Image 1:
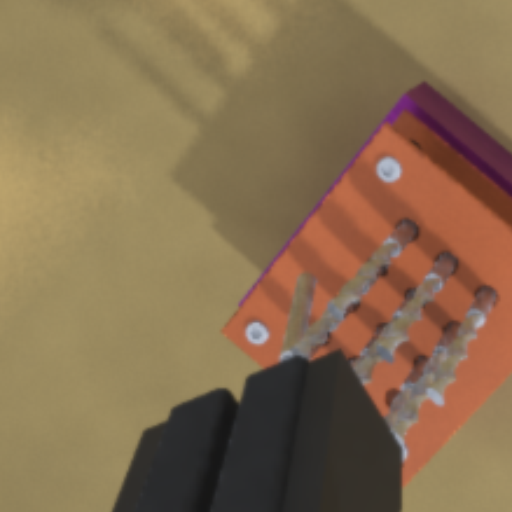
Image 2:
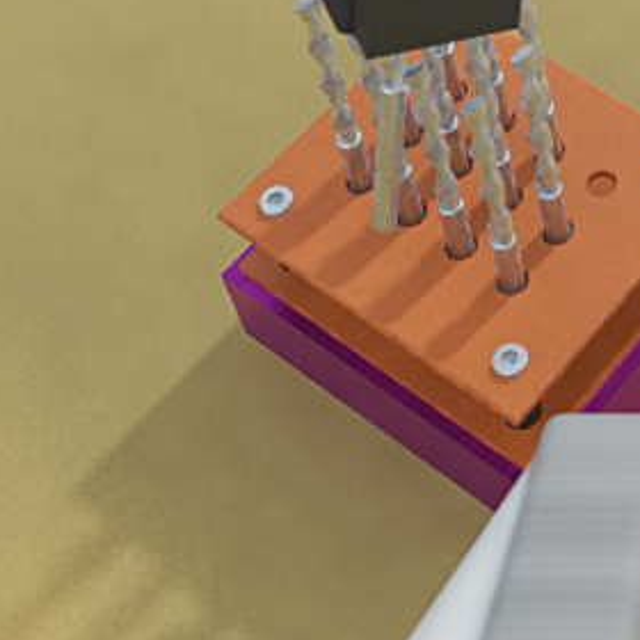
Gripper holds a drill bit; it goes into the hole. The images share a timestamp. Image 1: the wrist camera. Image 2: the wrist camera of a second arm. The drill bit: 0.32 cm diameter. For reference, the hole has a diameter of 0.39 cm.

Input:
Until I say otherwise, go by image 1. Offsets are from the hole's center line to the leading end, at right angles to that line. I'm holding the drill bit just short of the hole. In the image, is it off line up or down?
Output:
up

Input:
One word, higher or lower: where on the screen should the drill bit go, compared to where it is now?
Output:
lower

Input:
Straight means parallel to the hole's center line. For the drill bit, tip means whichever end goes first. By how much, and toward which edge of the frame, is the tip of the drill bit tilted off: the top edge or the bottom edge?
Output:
11° toward the top edge

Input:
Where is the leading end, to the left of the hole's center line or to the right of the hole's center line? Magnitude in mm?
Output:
11.6 mm left

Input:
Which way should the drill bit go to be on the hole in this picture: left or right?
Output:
right
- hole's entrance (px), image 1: (394, 399)
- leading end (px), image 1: (306, 279)
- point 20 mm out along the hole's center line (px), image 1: (361, 454)
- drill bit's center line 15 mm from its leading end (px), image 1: (296, 330)
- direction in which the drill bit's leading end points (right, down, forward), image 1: [0.00, -0.41, 0.91]
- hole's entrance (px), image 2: (600, 182)
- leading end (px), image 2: (384, 224)
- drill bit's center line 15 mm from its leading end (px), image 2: (390, 134)
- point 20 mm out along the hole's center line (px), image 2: (585, 94)
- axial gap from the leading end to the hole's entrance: 11.3 mm
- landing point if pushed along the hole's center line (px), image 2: (398, 271)
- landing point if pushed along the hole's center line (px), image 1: (329, 258)

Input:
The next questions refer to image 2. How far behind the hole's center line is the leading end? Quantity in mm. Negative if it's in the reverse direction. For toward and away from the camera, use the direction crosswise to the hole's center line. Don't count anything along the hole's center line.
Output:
-5.0

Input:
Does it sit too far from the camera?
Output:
No.
